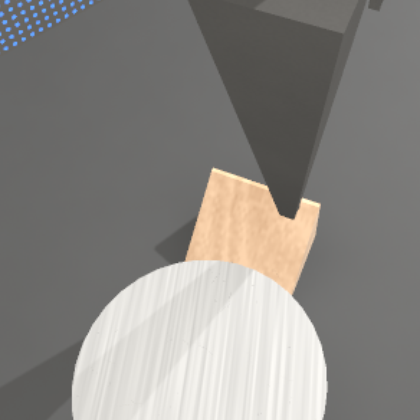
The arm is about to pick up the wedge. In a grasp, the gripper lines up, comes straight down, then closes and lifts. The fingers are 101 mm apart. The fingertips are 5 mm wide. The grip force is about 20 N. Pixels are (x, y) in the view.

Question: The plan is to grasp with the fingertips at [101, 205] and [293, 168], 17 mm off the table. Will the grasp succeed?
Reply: No
